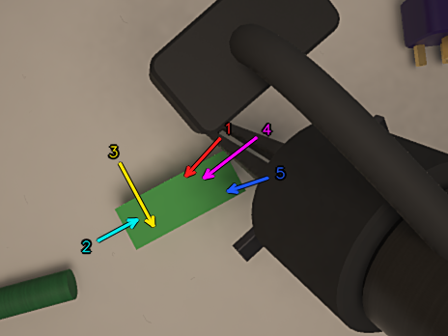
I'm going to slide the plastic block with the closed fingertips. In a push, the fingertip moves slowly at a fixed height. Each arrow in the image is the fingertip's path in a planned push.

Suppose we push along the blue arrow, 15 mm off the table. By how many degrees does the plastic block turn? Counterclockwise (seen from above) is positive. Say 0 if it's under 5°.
0
